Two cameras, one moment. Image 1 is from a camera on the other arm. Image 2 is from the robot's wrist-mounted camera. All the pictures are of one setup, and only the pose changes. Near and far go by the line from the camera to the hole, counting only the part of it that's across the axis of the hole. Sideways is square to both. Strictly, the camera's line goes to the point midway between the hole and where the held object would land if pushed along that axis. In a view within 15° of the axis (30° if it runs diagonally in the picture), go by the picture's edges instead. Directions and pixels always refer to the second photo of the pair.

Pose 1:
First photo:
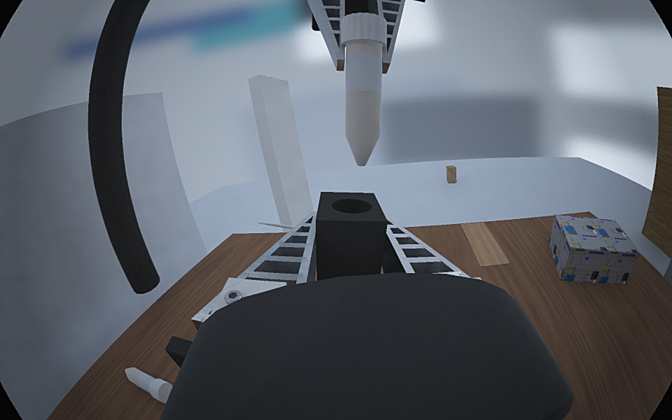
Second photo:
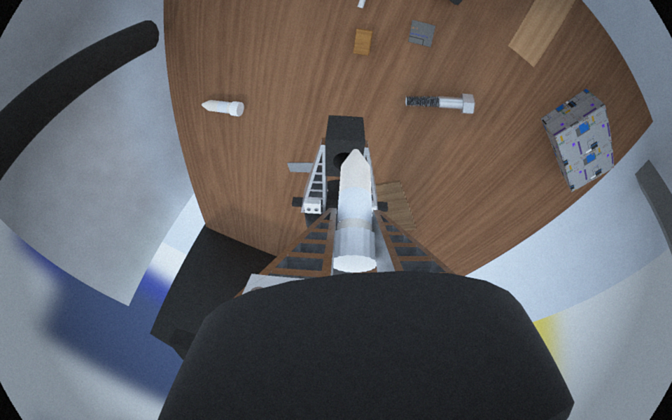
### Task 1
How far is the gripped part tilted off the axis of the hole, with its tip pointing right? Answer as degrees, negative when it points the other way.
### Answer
1
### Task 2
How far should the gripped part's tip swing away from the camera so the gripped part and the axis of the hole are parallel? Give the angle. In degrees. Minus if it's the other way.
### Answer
3
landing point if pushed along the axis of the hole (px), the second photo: [355, 138]
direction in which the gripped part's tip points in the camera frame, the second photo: [0.06, -0.82, 0.56]

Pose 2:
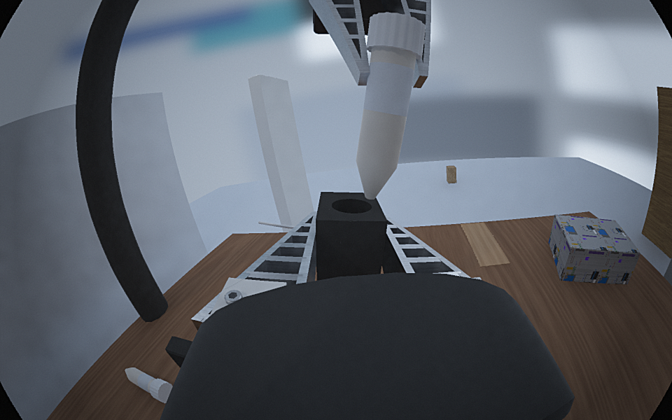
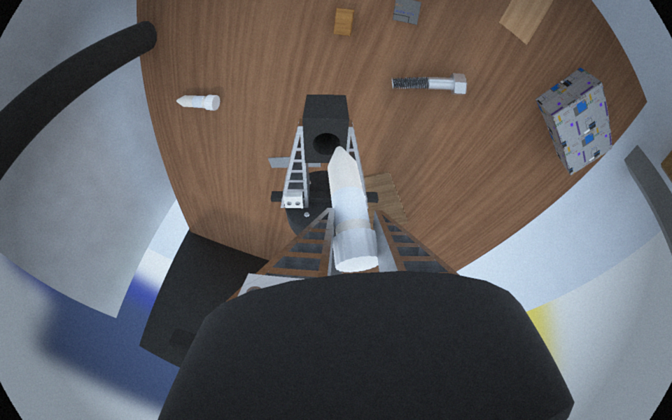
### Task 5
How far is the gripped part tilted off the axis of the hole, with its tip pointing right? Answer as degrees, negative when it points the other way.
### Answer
-5
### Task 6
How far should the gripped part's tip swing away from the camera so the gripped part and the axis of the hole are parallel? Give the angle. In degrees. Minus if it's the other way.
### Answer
5
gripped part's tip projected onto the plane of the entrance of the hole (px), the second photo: [338, 145]
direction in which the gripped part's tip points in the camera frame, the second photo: [-0.11, -0.84, 0.52]

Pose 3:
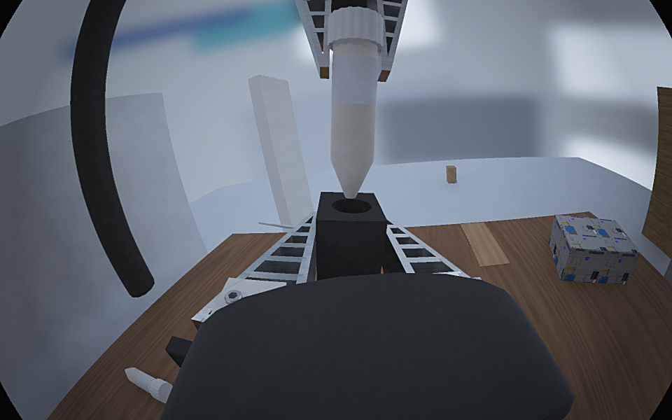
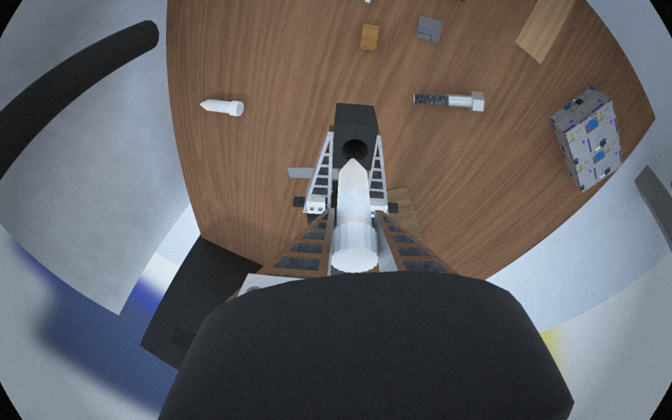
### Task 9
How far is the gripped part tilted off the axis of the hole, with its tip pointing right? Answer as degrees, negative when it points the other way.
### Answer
0
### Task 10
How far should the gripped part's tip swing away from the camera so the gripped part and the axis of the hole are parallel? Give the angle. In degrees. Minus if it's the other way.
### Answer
-2
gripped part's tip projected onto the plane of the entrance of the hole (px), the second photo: [352, 156]
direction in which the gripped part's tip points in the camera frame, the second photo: [0.04, -0.72, 0.69]

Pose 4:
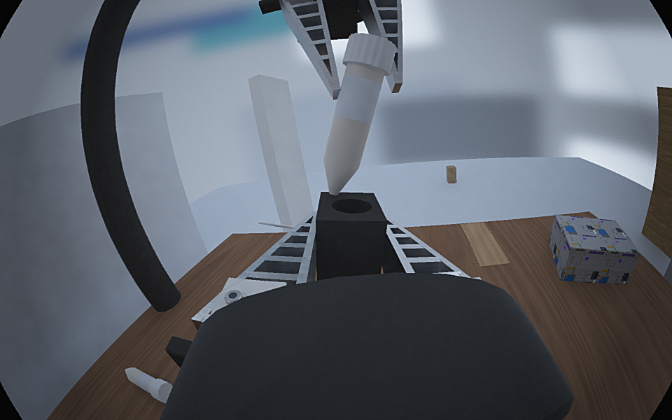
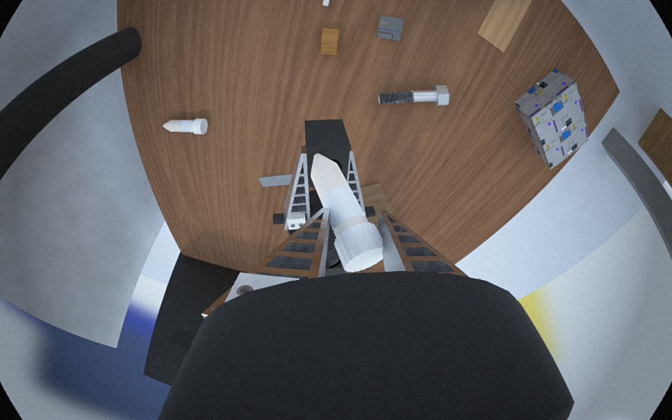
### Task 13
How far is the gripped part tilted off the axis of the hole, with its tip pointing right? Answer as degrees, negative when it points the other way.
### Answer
-12
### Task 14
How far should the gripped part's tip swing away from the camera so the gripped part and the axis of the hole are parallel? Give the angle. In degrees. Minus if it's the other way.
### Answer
4
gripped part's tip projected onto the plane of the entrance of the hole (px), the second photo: [317, 155]
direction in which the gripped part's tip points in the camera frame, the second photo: [-0.34, -0.76, 0.55]

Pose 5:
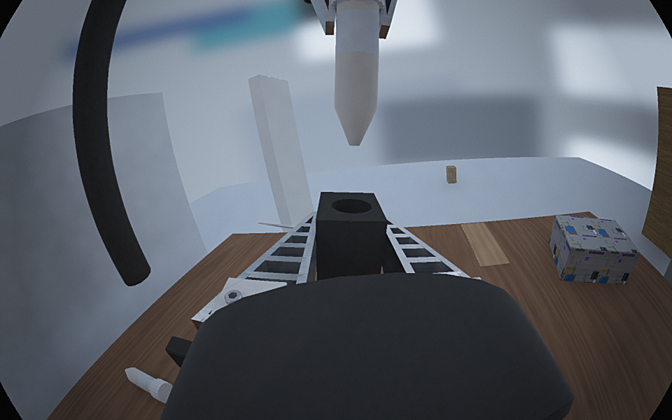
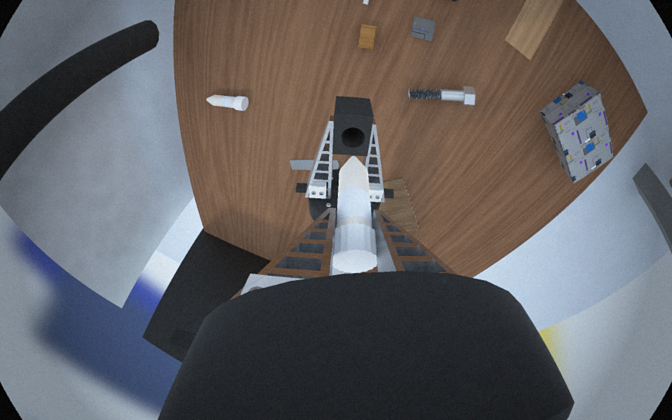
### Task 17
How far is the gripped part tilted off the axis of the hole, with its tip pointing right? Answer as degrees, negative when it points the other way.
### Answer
0
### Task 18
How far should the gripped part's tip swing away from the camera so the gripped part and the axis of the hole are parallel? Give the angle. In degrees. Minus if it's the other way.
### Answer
0
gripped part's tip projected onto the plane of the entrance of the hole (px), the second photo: [352, 137]
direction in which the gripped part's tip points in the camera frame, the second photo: [0.04, -0.75, 0.66]

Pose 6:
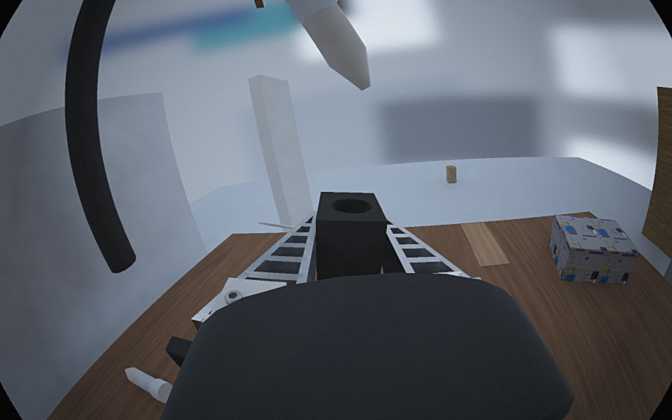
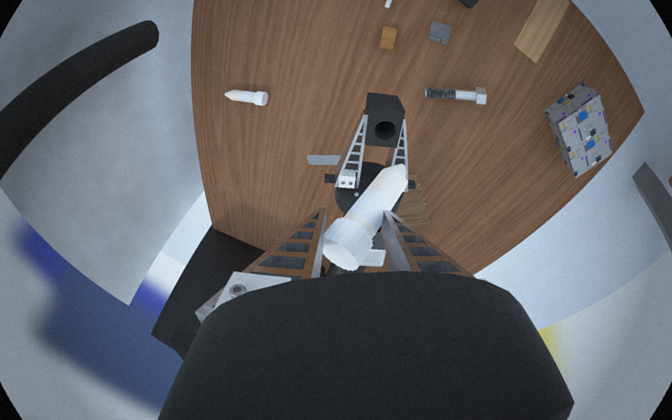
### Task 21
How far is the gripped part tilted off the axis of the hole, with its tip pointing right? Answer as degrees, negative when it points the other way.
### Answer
29
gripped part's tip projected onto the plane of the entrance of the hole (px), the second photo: [391, 128]
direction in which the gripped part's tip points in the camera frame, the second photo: [0.55, -0.64, 0.53]
